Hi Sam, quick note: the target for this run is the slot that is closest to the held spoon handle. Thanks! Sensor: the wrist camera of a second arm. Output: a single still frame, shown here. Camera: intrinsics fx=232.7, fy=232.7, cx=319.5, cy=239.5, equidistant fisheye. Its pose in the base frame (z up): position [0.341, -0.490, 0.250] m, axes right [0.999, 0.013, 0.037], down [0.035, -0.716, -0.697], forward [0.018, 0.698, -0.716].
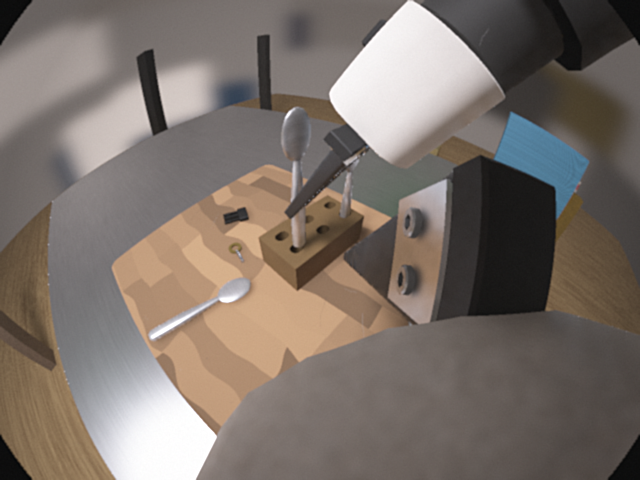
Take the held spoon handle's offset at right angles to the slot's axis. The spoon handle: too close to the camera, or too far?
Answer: Too close

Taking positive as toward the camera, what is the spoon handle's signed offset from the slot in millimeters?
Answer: +2 mm

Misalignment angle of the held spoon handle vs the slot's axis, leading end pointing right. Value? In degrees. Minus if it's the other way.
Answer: 0

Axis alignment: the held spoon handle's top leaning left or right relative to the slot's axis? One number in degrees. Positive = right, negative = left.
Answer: 0

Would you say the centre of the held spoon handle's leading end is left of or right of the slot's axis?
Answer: right

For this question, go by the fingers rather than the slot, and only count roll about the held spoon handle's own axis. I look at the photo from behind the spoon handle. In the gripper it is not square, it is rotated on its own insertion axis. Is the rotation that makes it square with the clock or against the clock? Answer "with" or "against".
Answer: against

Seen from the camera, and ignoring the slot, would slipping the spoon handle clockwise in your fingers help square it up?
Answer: No

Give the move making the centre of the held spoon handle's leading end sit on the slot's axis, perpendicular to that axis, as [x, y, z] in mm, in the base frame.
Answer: [-2.9, 2.1, 0.0]

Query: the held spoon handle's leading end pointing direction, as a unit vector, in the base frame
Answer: [0.00, 0.00, -1.00]

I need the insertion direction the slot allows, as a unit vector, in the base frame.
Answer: [0.00, 0.00, -1.00]

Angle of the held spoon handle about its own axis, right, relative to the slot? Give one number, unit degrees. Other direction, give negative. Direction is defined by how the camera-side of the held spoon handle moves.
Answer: 0

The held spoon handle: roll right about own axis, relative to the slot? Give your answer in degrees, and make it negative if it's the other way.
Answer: 0
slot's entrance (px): (297, 247)
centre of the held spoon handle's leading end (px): (299, 245)
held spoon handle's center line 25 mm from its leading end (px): (298, 227)
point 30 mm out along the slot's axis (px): (295, 226)
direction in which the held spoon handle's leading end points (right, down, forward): [-0.04, 0.70, 0.72]
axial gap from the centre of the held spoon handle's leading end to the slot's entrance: 6 mm
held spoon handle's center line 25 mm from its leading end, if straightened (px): (298, 227)
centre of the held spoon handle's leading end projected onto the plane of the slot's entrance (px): (299, 249)
